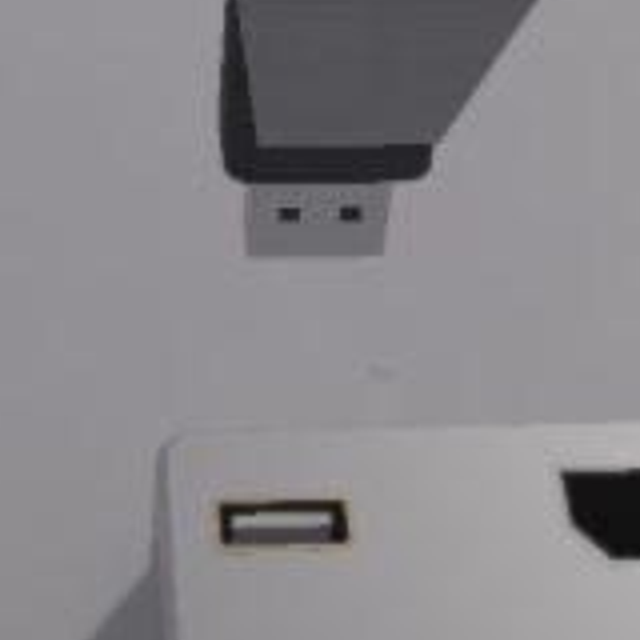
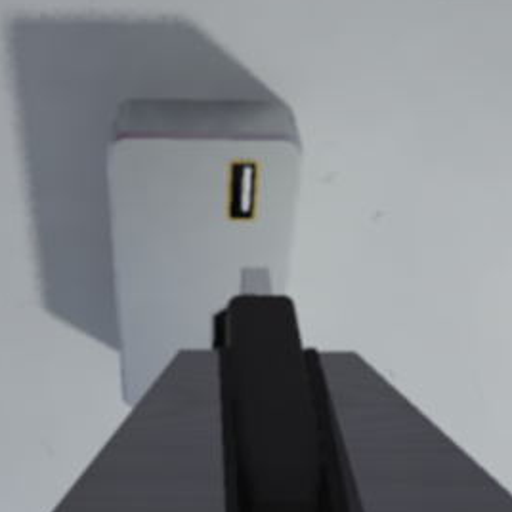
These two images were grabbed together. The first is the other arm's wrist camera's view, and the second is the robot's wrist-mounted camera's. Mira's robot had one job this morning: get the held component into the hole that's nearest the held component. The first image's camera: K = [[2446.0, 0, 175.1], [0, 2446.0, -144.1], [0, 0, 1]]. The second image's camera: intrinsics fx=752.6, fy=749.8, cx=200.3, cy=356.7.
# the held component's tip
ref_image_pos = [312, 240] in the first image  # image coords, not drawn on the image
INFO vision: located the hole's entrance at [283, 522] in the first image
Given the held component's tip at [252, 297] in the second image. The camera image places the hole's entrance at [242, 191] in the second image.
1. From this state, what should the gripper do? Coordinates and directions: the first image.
It's lined up and straight, so guide it straight in.
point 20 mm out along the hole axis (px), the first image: [297, 394]
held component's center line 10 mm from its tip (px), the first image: [320, 160]
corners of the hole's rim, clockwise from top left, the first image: [217, 502], [344, 499], [350, 543], [221, 547]
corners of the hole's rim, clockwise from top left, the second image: [231, 162], [256, 163], [252, 218], [229, 218]
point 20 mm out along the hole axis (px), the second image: [246, 237]
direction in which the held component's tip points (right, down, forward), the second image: [-0.01, -0.61, 0.79]
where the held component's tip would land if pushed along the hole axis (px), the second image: [242, 190]
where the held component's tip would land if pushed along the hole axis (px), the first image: [282, 523]
